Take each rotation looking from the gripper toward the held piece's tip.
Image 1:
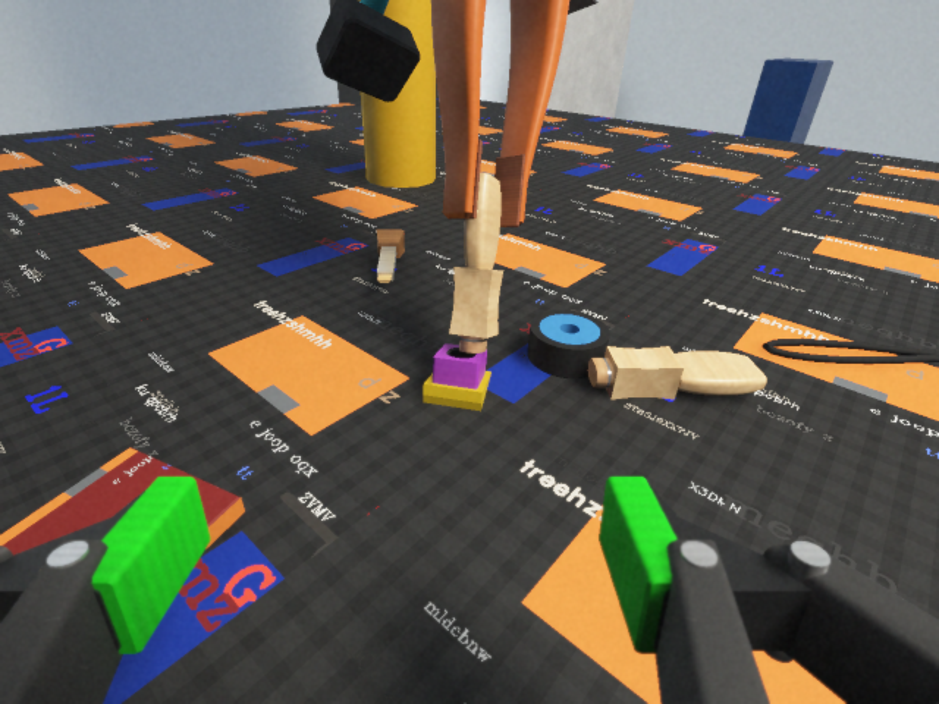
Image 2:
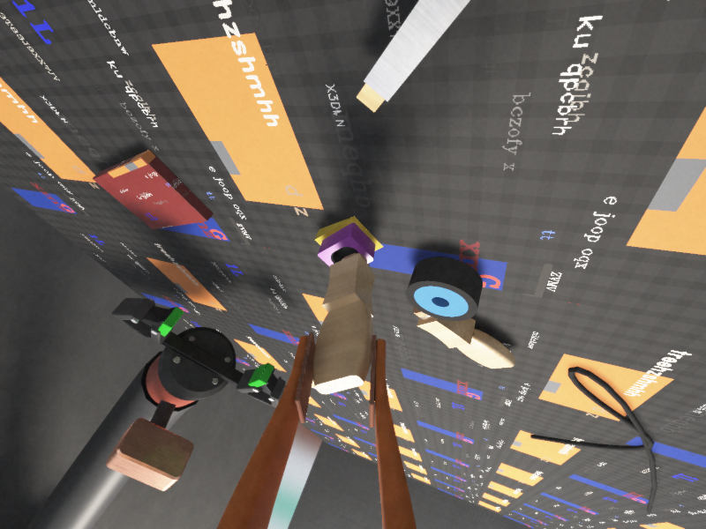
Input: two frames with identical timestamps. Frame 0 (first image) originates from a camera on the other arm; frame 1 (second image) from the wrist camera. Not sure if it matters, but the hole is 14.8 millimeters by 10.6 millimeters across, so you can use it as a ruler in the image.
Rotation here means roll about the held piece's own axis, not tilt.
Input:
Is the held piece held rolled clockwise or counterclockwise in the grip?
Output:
counterclockwise
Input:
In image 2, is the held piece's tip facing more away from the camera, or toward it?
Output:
away
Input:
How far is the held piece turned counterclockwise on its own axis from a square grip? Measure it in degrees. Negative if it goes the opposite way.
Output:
29
